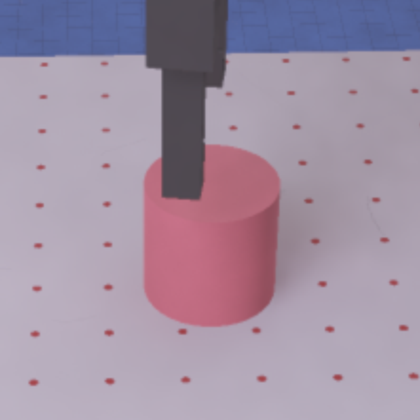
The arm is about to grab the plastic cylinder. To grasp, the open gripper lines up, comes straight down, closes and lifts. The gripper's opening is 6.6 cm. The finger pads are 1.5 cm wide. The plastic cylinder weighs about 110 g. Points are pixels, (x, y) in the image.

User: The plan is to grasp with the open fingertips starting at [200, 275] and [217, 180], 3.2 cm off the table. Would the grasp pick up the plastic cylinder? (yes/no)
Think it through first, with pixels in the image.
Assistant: Way in: clear.
The fingers overlap it by 2.1 cm from their tips.
Width at the pads: 5.4 cm
Once gripped, the pads press on it head-on.
Weight: about 110 g
Center of mass: [210, 235], 0.1 cm horizontally from the middle of where it's gripped
The pads can hold that.
Answer: yes
